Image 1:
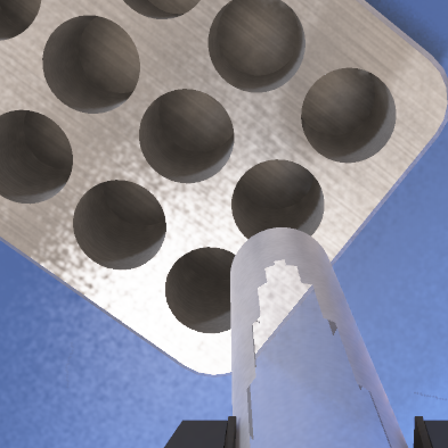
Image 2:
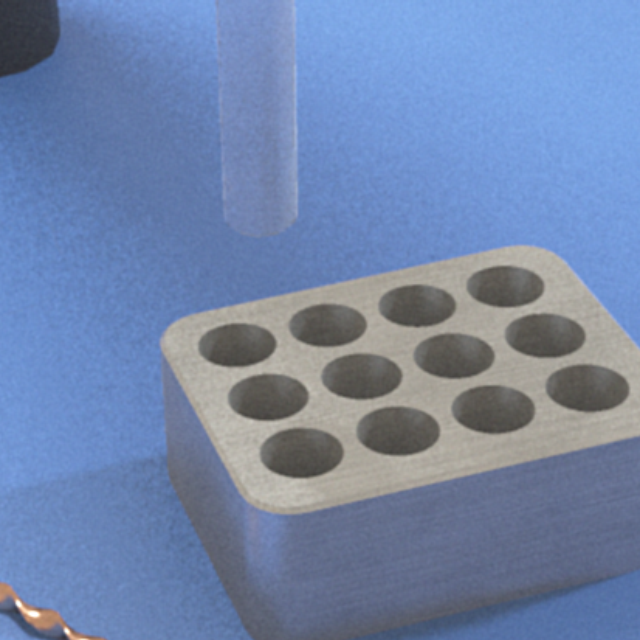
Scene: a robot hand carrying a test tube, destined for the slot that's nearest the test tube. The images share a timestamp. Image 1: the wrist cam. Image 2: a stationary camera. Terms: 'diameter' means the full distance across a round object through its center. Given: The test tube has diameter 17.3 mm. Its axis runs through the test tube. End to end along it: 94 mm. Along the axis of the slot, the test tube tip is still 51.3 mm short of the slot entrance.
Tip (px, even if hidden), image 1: [280, 275]
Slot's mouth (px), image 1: [278, 205]
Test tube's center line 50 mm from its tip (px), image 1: [303, 383]
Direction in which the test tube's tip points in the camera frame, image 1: [-0.06, -0.24, 0.97]
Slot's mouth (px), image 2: [268, 396]
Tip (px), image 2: [260, 218]
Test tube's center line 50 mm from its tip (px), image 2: [255, 27]
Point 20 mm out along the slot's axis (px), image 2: [266, 330]
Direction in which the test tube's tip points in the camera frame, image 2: [0.09, 0.74, 0.67]
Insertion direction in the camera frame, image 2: [0.08, 0.77, 0.63]
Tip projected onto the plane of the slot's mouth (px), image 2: [265, 395]
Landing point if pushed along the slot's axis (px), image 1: [276, 209]

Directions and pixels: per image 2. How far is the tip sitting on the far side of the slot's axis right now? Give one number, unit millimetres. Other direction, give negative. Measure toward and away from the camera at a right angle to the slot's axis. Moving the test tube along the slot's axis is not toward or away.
0.7

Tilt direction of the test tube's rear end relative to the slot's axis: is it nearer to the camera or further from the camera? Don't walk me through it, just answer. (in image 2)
Nearer

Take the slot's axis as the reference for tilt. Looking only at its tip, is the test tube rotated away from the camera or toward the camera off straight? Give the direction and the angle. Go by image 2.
Away from the camera, 3°

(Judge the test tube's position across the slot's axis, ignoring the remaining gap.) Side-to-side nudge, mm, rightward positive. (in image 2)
0.7 mm
